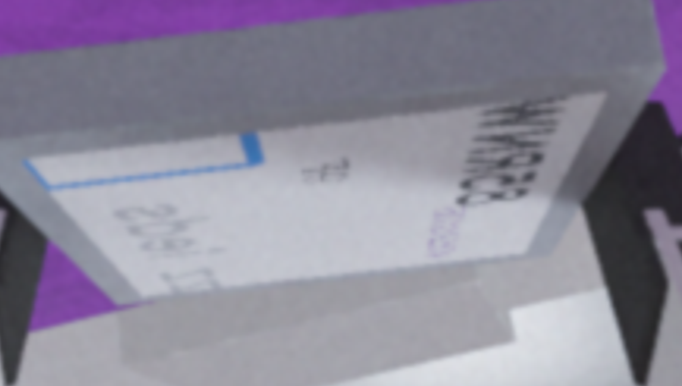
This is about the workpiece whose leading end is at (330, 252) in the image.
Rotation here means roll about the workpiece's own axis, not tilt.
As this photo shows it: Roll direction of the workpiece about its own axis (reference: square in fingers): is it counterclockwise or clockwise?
Counterclockwise
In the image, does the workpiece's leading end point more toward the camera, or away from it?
Away
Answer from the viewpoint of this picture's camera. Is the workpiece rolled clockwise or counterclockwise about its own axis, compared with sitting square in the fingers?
Counterclockwise
